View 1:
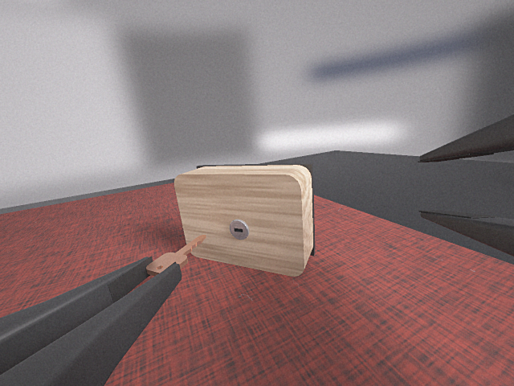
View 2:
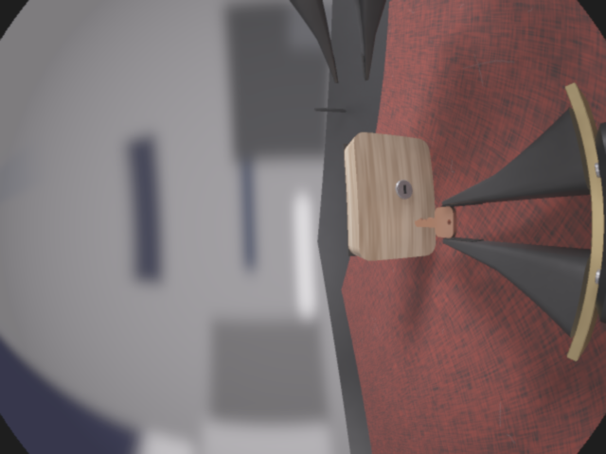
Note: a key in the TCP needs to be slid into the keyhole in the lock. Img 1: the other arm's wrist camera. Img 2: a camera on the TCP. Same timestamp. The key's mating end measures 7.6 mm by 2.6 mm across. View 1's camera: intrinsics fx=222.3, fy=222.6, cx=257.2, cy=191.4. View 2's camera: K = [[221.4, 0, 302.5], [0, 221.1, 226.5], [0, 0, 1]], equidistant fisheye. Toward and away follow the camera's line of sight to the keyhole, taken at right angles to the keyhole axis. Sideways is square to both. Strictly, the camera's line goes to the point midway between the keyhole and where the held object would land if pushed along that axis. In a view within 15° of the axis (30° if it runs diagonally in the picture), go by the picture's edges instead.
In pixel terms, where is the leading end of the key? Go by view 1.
[204, 236]

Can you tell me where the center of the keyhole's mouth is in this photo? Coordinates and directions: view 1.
[238, 230]

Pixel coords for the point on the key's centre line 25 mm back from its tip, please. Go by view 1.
[183, 252]

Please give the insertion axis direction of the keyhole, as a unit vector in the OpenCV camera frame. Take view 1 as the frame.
[0.41, -0.30, 0.86]

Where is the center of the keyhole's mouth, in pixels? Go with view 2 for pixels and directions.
[404, 189]

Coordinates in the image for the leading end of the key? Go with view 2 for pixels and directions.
[415, 222]

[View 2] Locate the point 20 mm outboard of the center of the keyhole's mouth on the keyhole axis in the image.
[416, 185]

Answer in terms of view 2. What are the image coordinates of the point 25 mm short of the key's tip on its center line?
[432, 222]

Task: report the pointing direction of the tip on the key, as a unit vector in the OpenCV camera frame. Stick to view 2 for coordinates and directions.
[-0.07, -0.02, 1.00]

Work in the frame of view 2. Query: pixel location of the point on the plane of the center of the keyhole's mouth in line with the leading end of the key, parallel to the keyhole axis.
[411, 222]

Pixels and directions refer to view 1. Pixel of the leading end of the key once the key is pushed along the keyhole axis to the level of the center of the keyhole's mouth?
[209, 232]

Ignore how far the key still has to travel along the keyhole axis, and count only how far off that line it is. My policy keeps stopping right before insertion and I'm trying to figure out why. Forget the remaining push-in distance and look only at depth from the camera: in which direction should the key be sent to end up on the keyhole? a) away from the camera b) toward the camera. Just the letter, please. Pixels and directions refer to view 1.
b

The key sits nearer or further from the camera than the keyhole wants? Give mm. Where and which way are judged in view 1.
Further, 26.7 mm.

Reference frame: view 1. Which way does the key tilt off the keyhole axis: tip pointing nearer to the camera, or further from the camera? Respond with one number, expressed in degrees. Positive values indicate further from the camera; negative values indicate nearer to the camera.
0

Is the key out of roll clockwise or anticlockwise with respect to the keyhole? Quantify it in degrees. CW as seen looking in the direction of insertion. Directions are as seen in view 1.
Can't tell exactly from this view: probably between 17° clockwise and 11° anticlockwise. A closer look or another angle would help.

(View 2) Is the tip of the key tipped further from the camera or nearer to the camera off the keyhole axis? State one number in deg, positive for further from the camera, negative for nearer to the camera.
0

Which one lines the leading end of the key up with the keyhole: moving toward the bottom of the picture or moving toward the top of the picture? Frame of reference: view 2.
up

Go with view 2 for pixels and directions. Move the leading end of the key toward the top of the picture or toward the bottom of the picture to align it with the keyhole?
up

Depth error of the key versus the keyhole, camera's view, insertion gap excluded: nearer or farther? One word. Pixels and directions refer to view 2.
farther

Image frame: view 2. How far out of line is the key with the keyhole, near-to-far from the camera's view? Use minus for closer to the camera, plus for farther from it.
+2.5 mm
